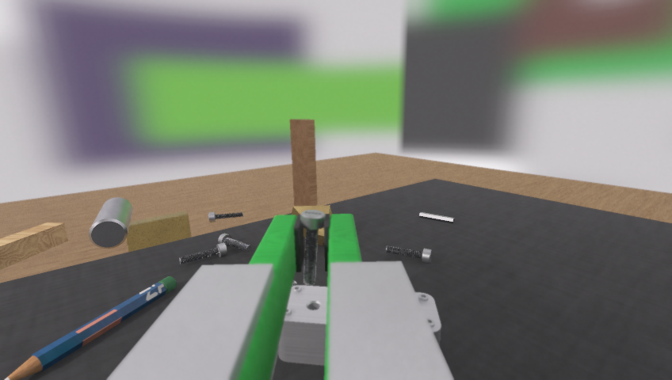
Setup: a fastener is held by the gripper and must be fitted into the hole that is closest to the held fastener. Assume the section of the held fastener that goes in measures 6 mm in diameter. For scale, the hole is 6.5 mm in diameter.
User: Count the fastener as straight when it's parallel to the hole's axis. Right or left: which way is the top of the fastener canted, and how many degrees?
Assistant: Right, 5.1 degrees

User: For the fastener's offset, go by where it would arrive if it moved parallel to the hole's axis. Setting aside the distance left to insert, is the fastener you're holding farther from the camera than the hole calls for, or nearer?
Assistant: Nearer

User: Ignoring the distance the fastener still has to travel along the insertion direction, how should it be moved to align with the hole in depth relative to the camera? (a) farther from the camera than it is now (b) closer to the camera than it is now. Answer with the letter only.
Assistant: a

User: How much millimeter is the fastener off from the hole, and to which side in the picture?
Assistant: 1.8 mm to the left

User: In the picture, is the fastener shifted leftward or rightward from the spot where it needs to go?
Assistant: It's shifted leftward.
